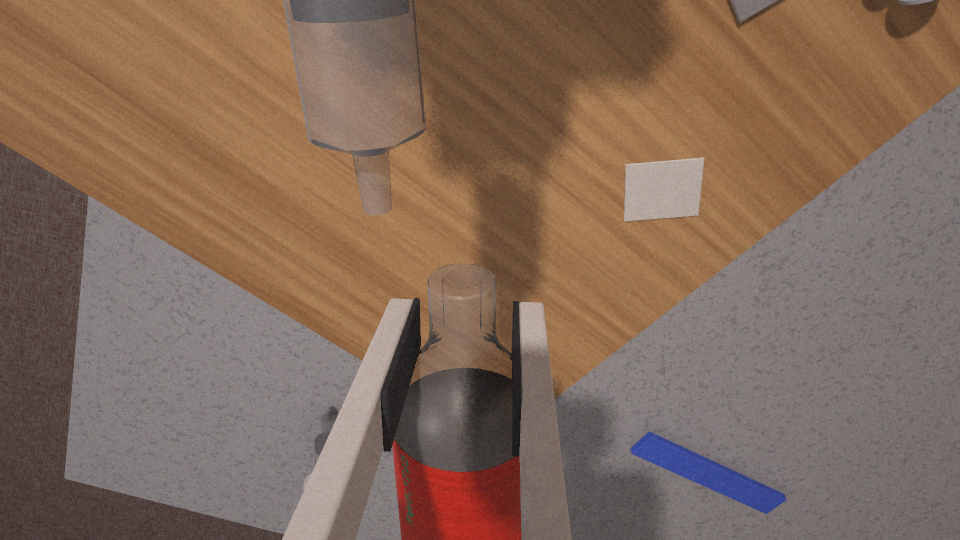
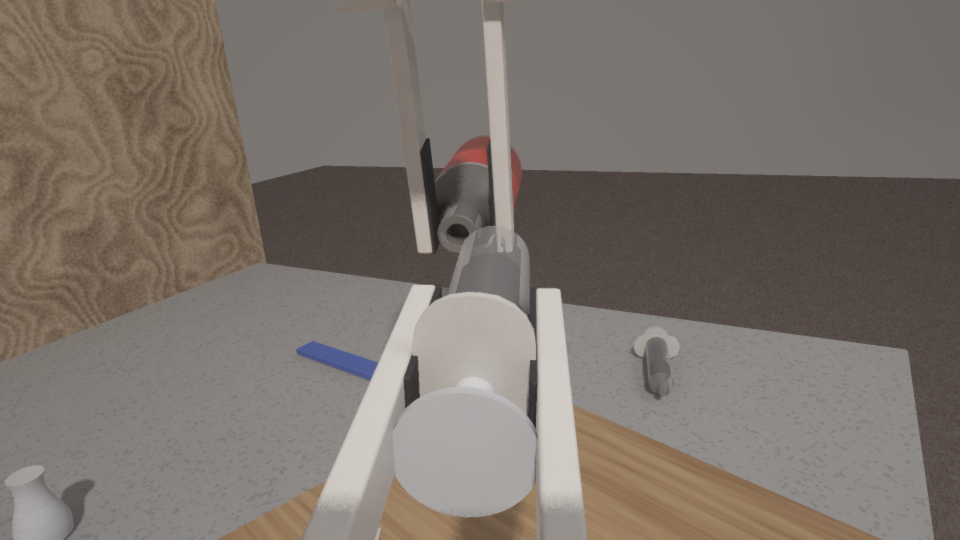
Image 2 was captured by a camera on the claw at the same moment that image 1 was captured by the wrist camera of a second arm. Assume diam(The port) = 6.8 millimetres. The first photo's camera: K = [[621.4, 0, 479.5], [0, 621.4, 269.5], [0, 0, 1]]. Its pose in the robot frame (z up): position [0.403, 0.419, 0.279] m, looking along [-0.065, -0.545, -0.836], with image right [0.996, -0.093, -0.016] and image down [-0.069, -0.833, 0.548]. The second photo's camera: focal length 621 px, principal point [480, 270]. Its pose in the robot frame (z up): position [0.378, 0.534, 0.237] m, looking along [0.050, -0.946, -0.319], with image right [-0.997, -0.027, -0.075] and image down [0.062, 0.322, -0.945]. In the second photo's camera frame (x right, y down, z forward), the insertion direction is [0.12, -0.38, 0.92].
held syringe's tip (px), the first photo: [378, 209]
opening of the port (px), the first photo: [461, 279]
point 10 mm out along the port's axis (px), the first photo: [461, 227]
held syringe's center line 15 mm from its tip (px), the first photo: [365, 116]
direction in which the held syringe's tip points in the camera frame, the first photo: [0.04, 0.87, 0.50]
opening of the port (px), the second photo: [457, 234]
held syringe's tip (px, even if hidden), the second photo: [496, 241]
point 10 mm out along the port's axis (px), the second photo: [452, 246]
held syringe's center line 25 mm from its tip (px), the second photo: [491, 278]
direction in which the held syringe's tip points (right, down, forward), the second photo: [0.08, -0.38, 0.92]
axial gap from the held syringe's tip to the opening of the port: 14.2 mm
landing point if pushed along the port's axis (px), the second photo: [501, 225]
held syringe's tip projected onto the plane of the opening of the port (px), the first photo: [384, 285]
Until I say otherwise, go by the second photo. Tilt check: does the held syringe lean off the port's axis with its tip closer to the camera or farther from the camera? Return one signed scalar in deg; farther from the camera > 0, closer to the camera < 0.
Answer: +1
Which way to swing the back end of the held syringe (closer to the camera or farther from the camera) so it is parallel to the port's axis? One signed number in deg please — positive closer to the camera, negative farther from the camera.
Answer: -1
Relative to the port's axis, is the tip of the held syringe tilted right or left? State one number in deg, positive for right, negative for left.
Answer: -2
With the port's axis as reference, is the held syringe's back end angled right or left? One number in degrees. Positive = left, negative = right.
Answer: -2
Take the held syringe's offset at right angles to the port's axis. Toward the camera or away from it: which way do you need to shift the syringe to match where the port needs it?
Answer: Away
